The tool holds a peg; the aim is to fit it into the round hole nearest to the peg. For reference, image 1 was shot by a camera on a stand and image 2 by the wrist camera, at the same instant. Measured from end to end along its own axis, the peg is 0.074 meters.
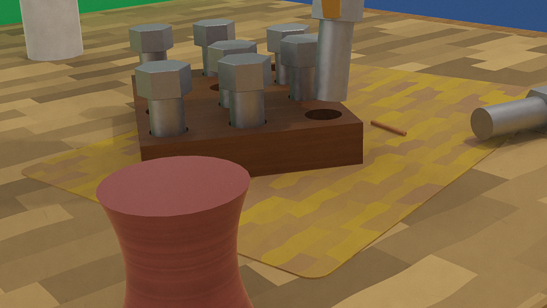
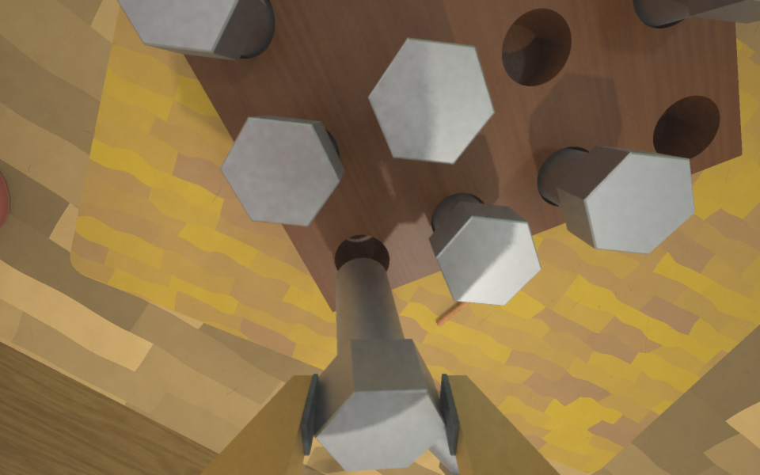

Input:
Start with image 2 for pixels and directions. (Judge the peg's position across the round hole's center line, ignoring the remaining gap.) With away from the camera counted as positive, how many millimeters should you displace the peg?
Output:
-4.5 mm
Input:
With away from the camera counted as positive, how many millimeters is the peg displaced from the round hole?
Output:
4.5 mm
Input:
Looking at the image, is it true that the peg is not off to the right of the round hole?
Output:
No
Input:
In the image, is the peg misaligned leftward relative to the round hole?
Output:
No
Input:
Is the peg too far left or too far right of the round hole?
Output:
right
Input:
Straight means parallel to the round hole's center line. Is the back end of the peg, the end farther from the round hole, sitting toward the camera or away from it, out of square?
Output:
Away from it
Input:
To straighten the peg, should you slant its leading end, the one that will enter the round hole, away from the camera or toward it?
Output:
away
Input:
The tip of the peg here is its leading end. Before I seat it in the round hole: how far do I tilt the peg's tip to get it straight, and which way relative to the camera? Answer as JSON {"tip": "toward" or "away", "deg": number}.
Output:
{"tip": "away", "deg": 4}
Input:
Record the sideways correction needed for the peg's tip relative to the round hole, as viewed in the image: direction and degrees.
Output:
Right, 8°
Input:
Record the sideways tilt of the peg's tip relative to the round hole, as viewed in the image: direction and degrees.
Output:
Left, 8°
